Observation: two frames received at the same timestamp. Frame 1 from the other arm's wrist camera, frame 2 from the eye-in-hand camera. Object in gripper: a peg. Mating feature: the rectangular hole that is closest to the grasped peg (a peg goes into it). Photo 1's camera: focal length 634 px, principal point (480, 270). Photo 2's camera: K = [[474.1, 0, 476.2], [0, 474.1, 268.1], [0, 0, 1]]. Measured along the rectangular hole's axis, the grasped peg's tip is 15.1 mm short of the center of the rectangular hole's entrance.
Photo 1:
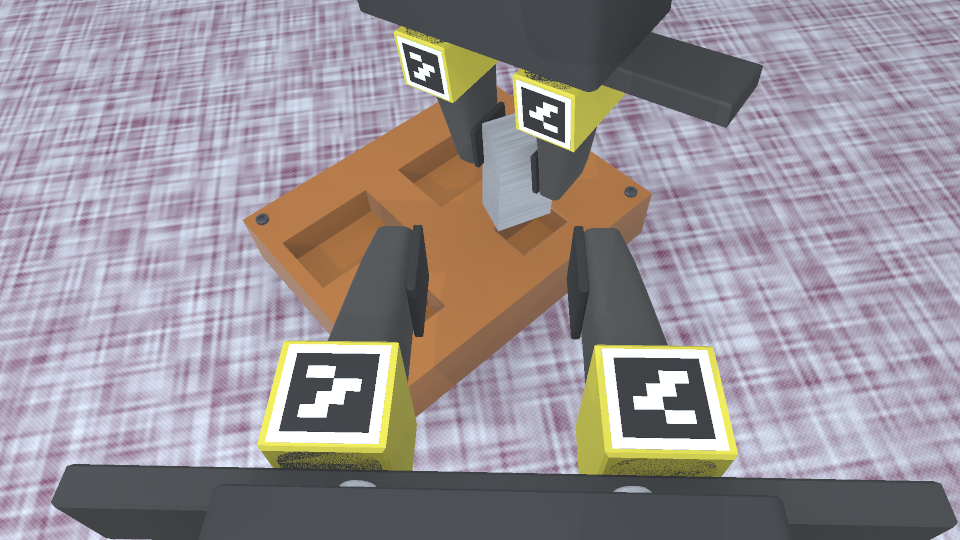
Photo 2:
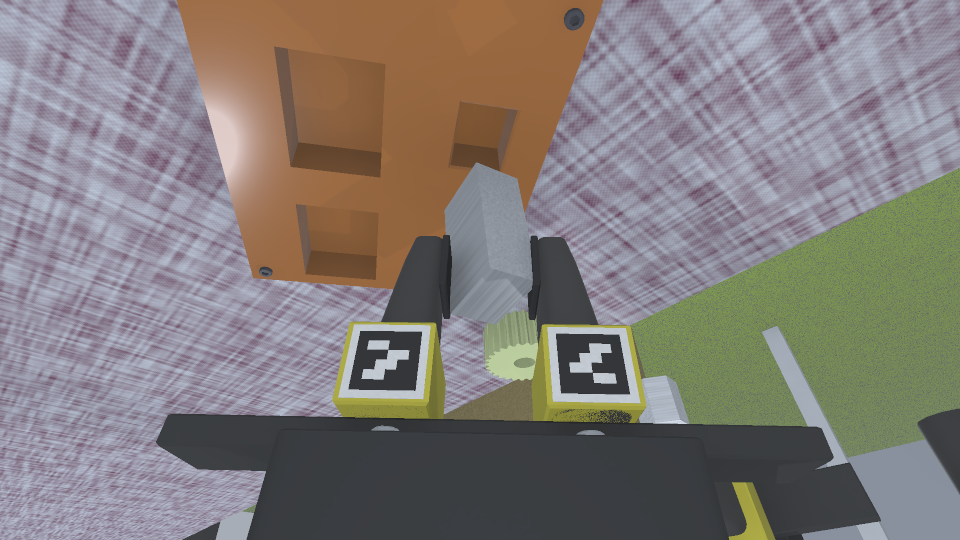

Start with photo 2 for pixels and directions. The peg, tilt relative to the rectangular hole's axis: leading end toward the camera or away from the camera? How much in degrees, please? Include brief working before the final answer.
If it were straight, the peg would be seen about 42° from end-on
It's seen about 42° from end-on
Its tail end leans 42 - 42 = 0°
Final answer: 0°
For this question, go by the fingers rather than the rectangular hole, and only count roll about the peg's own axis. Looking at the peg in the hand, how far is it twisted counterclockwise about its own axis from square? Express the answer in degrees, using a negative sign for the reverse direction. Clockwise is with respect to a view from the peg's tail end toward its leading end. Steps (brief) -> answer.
Across its leading end, its midline runs from (459, 187) to (499, 201)
Square in the fingers, that would run from (457, 196) to (502, 193)
So it's rolled about 30° clockwise
Final answer: -30
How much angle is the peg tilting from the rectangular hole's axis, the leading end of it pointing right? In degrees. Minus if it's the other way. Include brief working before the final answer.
Leading end at (479, 194)
30 mm back along its center line: (490, 277)
If it were straight, that would be at (485, 278)
The difference has a component of 4.9 px right
At about 4.11 px/mm, that's 4.9 / 4.11 = 1.2 mm
Its tail end leans asin(1.2 / 30) = 2° that way, so its leading end points left
Final answer: -2
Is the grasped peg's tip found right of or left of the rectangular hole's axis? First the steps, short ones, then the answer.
Leading end at (479, 194), rectangular hole at (482, 140)
Gap along the axis ≈ 15.1 mm
Pushed straight in, it lands at (477, 161)
Its miss has a component of 6.4 px left
Scale that way ≈ 3.36 px/mm
Offset = 6.4 / 3.36 = 1.9 mm
Final answer: left
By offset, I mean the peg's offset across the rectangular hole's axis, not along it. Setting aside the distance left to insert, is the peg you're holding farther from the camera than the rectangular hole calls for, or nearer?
Farther
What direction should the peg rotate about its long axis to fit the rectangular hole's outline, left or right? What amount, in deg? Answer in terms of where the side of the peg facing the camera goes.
left, 18°
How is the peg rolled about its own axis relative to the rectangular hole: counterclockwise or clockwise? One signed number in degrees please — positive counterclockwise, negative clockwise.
-18
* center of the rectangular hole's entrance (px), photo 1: (531, 224)
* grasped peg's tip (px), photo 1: (516, 208)
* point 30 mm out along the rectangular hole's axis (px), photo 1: (533, 165)
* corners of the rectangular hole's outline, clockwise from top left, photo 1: (494, 228), (537, 197), (567, 220), (524, 253)
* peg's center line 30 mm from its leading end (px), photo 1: (520, 144)
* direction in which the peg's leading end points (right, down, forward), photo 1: [0.01, 0.56, 0.83]
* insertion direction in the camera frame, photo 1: [0.04, 0.57, 0.82]
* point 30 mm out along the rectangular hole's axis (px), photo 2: (488, 212)
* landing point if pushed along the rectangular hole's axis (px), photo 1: (515, 235)
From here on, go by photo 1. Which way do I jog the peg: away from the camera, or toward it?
away
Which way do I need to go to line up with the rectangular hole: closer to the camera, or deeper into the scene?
Deeper into the scene.
